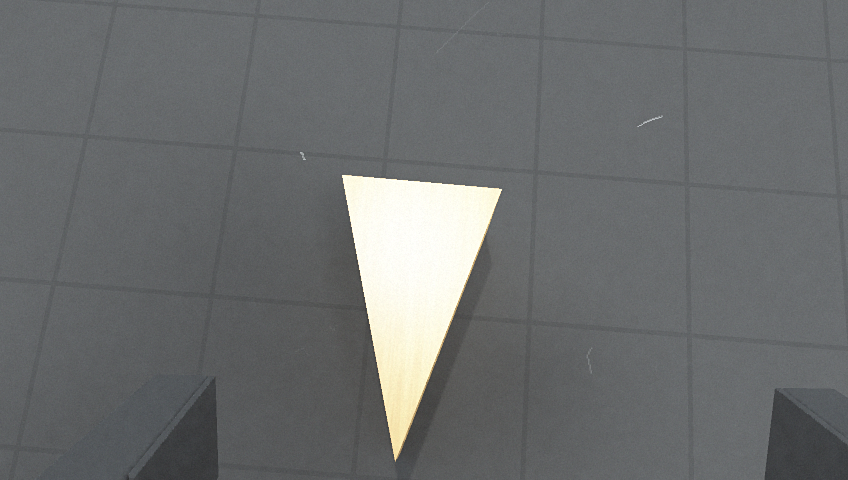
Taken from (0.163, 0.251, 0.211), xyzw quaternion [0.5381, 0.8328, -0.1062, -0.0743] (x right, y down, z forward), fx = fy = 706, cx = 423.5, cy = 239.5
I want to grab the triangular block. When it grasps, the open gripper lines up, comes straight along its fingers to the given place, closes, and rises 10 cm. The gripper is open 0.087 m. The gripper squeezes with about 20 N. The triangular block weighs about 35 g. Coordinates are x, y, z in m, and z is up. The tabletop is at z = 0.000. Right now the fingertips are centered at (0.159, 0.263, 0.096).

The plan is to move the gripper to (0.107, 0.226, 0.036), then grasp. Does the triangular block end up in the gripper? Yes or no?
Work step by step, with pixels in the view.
Open fingertips: (252, 179) and (583, 187)
Their height above the table: 0.036 m
Way in: clear.
The fingers overlap it by 0.011 m from their tips.
Width at the pads: 0.040 m
Once gripped, the pads press on it head-on.
Weight: about 35 g
Center of mass: (413, 285)
The pads can hold that.
Answer: Yes
